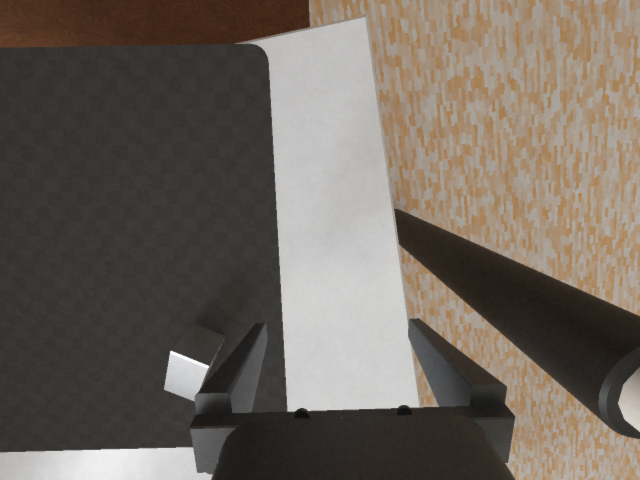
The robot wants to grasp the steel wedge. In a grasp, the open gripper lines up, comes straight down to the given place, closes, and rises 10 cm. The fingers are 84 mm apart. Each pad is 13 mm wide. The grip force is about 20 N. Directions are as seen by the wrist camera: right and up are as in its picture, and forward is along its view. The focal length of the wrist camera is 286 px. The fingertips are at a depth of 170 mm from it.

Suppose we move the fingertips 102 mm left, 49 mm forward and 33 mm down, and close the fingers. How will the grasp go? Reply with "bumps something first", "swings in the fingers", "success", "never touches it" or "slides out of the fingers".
success
